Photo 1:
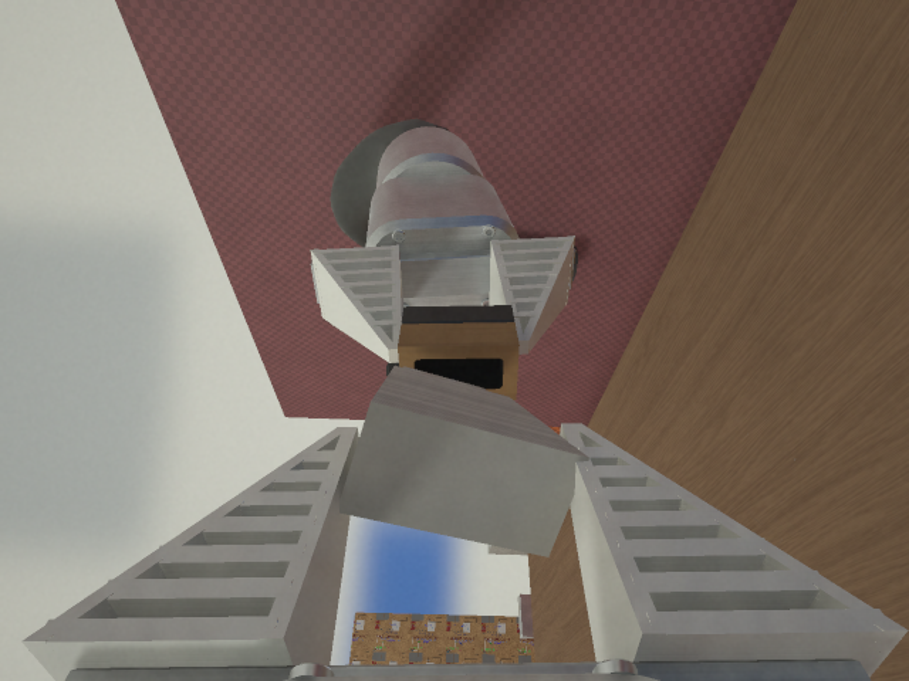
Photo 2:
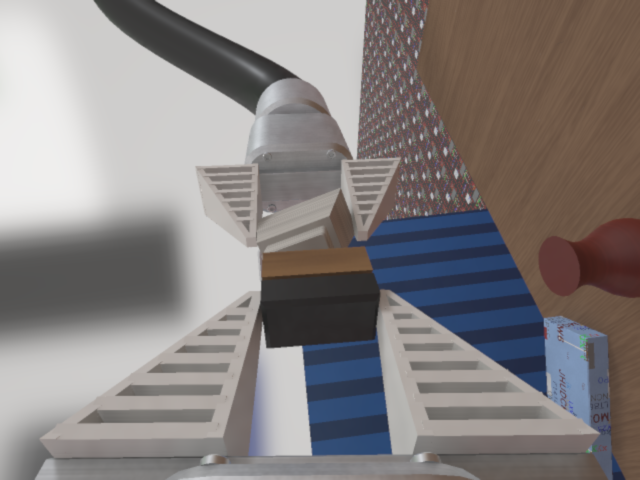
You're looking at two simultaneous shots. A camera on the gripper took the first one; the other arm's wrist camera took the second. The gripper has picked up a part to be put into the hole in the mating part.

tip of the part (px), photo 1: [438, 394]
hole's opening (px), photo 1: [458, 374]
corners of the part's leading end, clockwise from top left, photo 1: [402, 365], [485, 388], [473, 421], [391, 400]
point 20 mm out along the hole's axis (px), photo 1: [459, 422]
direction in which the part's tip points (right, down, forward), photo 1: [-0.13, -0.25, 0.96]
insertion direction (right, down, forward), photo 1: [0.00, -0.54, 0.84]
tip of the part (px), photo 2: [297, 257]
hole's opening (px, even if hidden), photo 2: [314, 272]
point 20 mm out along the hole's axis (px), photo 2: [310, 239]
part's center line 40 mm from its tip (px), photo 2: [306, 229]
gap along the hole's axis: 8.4 mm
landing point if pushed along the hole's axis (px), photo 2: [298, 272]
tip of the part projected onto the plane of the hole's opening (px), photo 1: [439, 375]
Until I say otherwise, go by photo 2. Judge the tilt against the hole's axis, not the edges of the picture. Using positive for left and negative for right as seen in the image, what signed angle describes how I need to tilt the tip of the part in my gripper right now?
-7°
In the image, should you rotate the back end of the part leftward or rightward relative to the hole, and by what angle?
Leftward, 7°
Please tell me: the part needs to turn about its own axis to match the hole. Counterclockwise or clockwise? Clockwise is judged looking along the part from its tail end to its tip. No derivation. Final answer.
counterclockwise
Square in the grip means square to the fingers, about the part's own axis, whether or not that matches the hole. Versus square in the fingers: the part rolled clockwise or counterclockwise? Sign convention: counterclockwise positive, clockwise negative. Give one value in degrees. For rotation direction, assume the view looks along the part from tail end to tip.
-19
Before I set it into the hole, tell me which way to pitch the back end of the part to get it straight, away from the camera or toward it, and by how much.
Toward the camera by 18°
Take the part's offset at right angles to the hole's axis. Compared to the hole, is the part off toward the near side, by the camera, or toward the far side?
Toward the near side, 0.7 mm.
